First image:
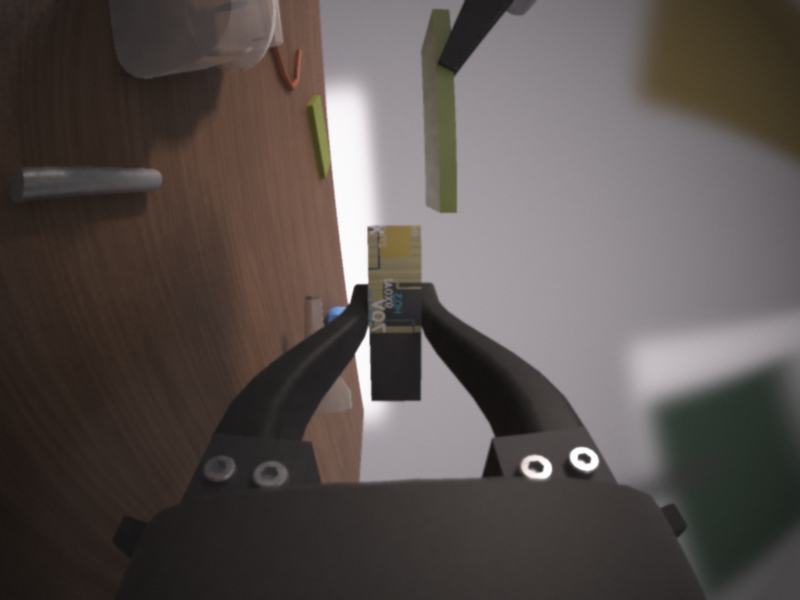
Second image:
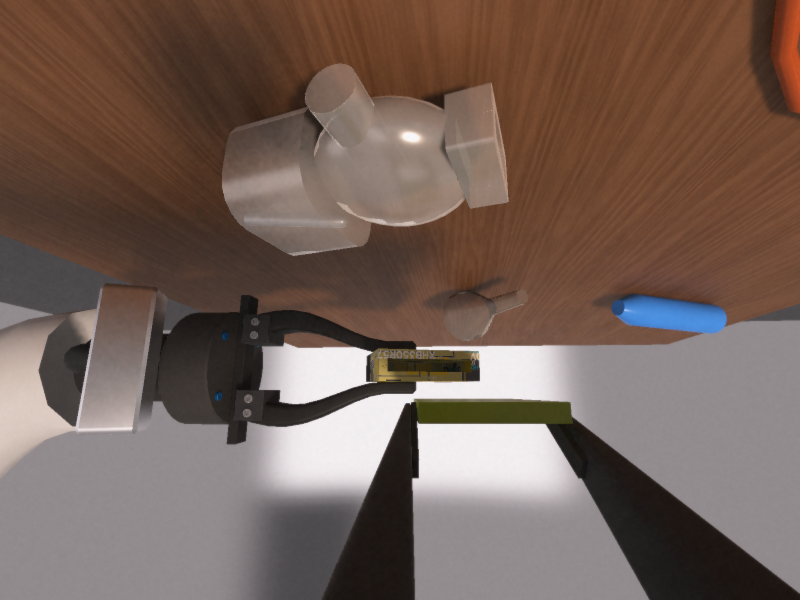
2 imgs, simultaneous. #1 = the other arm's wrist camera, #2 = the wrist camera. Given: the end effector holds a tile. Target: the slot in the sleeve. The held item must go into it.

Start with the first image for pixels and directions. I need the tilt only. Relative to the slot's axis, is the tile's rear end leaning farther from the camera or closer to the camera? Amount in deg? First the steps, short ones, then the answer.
Leading end at [439, 209]
50 mm back along its center line: [436, 96]
If it were straight, that would be at [435, 104]
The difference has a component of 10.0 px closer to the camera
At about 0.96 px/mm, that's 10.0 / 0.96 = 10.4 mm
Its rear end leans asin(10.4 / 50) = 12° that way, so its leading end points farther from the camera
=> closer, 12 degrees

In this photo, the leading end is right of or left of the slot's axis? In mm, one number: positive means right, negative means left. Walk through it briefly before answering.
Leading end at [439, 209], slot at [393, 232]
Gap along the axis ≈ 11.2 mm
Pushed straight in, it lands at [439, 234]
Its miss has a component of 46.5 px right
Scale that way ≈ 2.43 px/mm
Offset = 46.5 / 2.43 = 19.1 mm
=> 19.1

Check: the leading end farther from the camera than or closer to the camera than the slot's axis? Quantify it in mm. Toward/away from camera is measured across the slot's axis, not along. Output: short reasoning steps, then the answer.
The first image: leading end at [439, 209], slot at [393, 232]
The second image: leading end at [459, 404], slot at [430, 365]
Let g be the gap along the axis, d the offset away from the first image's camera, and s the offset to the right in the first image
s ≈ 19.1 mm
In the first image it looks 10.2 mm out along the axis: 1.0 g - 0.08 d + 0.01 s = 10.2
In the second image it looks 10.9 mm out along the axis: 0.27 g + 0.93 d - 0.26 s = 10.9
Solving: g = 11.1 mm, d = 13.8 mm
=> farther, 13.8 mm
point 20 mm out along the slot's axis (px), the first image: [392, 183]
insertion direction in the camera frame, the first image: [0.01, 0.99, 0.13]
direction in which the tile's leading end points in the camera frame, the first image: [0.03, 0.94, 0.33]
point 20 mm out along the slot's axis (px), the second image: [441, 363]
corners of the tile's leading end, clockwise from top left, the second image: [413, 398], [504, 398], [505, 411], [413, 411]
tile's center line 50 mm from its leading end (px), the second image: [476, 408]
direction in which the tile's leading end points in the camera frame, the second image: [0.00, 0.23, 0.97]
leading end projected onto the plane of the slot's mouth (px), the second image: [452, 403]

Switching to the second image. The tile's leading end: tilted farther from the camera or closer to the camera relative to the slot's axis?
farther

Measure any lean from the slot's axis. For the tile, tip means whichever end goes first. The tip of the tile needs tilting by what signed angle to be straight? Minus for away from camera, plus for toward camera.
+12°
